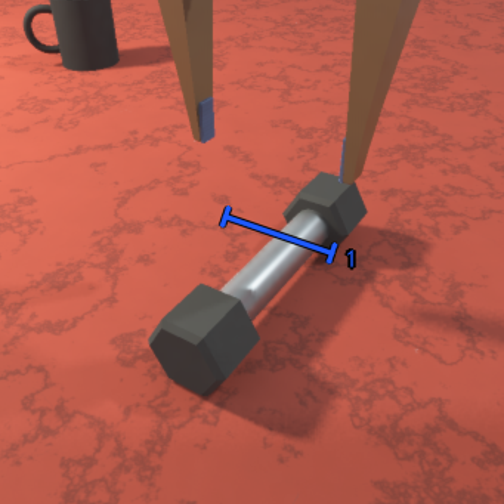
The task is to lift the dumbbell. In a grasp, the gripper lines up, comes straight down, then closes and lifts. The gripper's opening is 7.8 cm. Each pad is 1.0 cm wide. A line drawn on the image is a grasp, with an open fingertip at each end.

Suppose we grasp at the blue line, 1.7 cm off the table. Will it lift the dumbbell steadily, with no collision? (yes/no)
no
